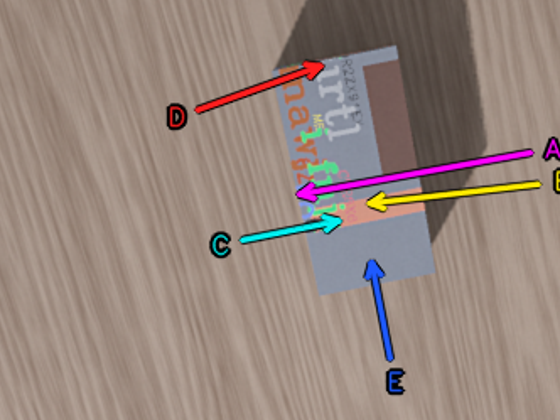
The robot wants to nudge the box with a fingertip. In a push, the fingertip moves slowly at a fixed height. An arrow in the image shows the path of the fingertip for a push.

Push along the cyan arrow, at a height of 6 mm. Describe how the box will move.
It slides, and turns counterclockwise by about 25° (seen from above).
